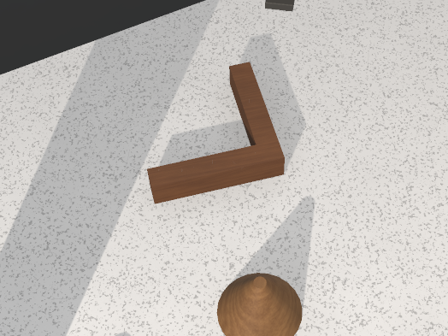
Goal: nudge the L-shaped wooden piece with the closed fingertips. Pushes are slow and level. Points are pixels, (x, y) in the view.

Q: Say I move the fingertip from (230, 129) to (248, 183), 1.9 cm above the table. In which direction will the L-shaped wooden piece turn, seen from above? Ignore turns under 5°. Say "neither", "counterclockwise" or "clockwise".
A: neither

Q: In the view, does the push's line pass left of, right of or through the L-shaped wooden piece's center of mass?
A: Through it

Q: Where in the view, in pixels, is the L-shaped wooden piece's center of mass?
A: (233, 143)
